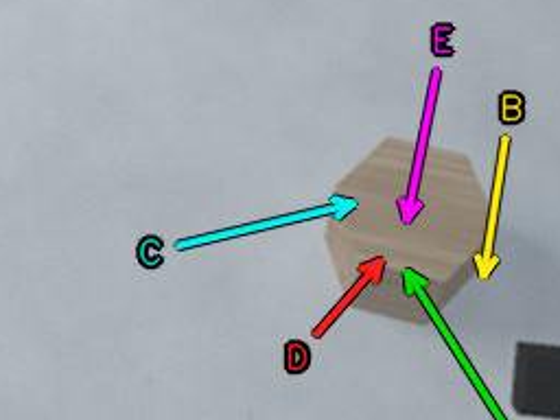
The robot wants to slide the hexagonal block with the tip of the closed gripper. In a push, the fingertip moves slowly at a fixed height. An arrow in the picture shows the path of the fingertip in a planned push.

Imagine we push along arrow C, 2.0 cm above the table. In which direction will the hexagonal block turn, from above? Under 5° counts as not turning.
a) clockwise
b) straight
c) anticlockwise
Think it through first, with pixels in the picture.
The push goes from [178, 245] to [352, 203].
In the picture, it goes mostly right.
The center of mass is at [406, 232]. Projected to the push's height, it's at [408, 226].
The push's line passes above the center of mass.
Pushing right, above the center of mass, turns it clockwise.
Answer: a
